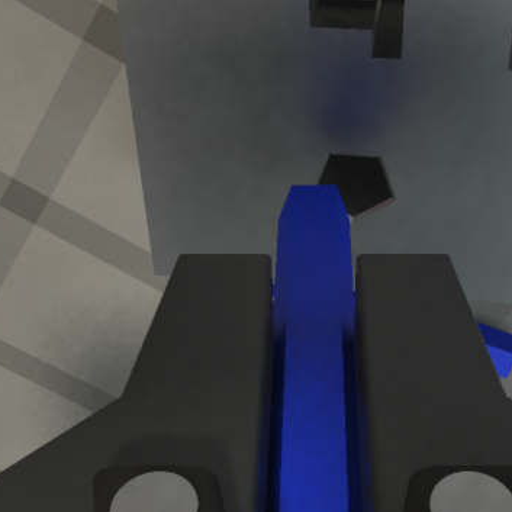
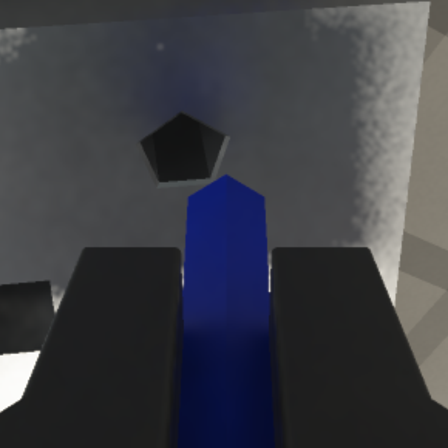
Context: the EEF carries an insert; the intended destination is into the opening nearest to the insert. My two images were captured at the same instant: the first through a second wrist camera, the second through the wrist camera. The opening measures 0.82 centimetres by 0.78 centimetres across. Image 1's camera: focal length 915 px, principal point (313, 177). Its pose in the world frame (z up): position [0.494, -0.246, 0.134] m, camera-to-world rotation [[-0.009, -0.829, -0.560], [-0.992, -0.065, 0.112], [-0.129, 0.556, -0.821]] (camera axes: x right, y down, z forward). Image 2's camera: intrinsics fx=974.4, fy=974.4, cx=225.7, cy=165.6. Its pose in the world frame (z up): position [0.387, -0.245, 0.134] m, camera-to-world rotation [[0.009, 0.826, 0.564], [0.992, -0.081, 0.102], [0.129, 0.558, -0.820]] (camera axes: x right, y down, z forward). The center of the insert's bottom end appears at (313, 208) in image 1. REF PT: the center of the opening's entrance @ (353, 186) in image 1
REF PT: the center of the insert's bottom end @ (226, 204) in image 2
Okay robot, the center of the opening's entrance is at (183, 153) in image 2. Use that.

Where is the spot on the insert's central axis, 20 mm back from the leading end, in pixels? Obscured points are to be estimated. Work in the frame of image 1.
(313, 356)

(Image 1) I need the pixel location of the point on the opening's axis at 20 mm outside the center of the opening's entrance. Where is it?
(331, 316)

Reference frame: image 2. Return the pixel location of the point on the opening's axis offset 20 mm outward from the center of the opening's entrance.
(207, 290)

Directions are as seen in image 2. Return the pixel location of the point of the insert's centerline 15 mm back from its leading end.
(226, 316)

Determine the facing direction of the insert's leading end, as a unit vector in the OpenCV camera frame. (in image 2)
[0.00, -0.56, 0.83]

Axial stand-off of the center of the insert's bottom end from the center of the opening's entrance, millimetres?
6.6 mm

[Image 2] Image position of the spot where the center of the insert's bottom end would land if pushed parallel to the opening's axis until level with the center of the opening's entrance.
(217, 164)

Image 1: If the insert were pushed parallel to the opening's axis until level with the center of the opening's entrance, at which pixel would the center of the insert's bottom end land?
(322, 170)

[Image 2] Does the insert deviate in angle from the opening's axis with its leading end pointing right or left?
Right

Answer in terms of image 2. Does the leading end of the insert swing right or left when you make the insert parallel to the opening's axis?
Left

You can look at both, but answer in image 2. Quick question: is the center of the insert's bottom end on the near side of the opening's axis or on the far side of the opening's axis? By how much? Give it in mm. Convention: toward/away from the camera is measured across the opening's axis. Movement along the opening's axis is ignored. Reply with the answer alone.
2.1 mm to the far side

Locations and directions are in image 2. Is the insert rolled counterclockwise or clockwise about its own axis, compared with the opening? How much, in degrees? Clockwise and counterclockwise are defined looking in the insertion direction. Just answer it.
1° clockwise
